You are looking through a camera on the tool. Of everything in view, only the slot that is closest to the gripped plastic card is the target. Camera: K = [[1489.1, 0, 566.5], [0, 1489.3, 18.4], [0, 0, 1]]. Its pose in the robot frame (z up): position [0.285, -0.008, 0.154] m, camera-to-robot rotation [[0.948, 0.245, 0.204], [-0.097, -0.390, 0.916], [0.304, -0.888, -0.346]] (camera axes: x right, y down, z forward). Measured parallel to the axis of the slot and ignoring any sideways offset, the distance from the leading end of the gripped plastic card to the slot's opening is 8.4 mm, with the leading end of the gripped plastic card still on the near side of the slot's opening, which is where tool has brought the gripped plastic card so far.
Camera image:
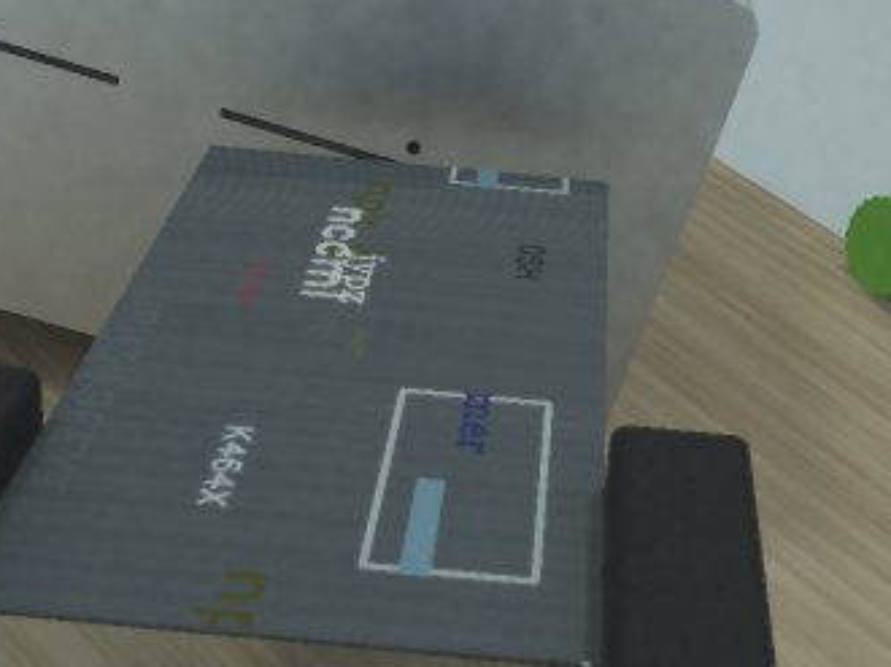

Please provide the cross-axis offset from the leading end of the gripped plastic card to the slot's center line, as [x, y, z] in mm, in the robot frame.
[-0.3, 0.0, -4.9]

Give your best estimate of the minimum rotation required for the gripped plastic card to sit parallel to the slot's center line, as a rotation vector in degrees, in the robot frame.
[0, 0, 0]

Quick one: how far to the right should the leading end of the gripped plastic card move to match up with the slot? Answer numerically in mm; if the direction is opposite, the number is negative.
-0.3

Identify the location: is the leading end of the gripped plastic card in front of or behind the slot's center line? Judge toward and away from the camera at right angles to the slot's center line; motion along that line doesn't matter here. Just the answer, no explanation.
In front

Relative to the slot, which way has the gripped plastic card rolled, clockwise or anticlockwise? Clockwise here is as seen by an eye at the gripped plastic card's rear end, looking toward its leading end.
Anticlockwise

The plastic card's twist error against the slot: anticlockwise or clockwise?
The twist error is anticlockwise.

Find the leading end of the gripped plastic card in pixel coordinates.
(410, 165)

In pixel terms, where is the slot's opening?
(407, 168)

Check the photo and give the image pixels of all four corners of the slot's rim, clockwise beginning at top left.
(227, 109), (585, 217), (582, 226), (225, 118)

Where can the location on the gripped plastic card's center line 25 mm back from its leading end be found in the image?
(382, 259)

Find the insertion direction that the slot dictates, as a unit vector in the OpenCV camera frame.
[0.04, -0.35, 0.94]

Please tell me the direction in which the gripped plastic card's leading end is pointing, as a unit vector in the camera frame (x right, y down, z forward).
[0.03, -0.35, 0.93]

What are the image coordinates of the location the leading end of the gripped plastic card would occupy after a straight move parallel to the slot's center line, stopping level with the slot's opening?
(418, 139)

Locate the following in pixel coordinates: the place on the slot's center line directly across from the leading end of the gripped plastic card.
(398, 196)

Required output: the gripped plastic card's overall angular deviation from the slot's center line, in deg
0
